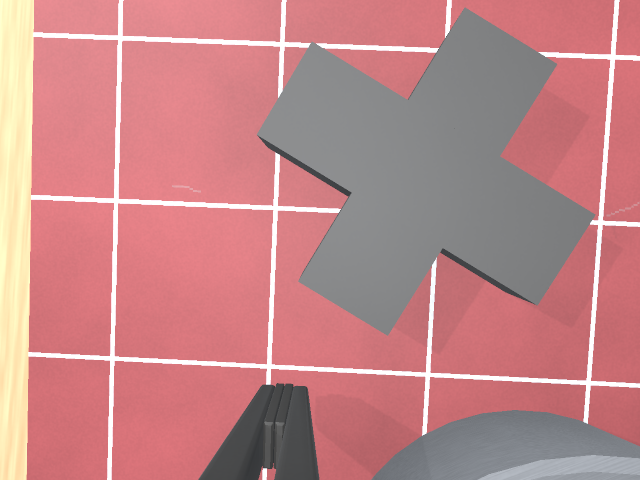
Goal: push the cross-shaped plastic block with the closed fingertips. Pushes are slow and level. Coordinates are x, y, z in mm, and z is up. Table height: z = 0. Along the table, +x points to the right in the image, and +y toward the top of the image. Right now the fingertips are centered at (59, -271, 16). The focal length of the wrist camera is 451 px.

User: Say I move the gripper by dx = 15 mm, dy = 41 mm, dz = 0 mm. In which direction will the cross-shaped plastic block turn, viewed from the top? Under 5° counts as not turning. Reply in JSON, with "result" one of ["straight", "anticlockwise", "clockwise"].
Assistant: {"result": "clockwise"}

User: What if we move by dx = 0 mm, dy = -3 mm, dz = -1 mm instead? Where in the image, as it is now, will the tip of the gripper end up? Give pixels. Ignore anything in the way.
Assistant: (284, 412)

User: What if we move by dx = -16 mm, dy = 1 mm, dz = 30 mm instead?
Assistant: (185, 459)
